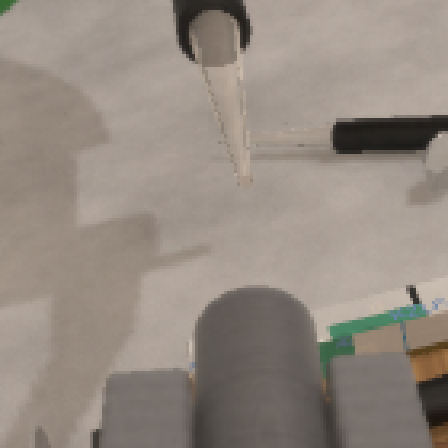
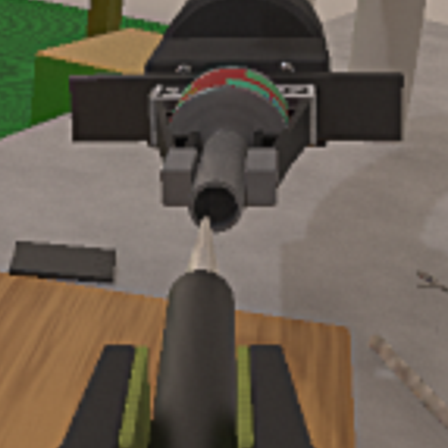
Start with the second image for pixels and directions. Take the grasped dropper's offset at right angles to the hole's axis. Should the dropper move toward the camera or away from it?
away
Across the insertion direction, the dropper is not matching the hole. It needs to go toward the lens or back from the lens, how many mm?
Back from the lens, 5.4 mm.
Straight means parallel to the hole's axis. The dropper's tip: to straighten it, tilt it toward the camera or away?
Toward, by 3°.
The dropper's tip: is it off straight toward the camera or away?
Away, by 3°.
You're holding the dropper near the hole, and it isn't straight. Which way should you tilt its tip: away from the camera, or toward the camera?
toward
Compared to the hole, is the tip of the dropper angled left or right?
Left.
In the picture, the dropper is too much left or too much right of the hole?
Too much left
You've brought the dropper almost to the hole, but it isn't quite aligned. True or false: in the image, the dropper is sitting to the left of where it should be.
True
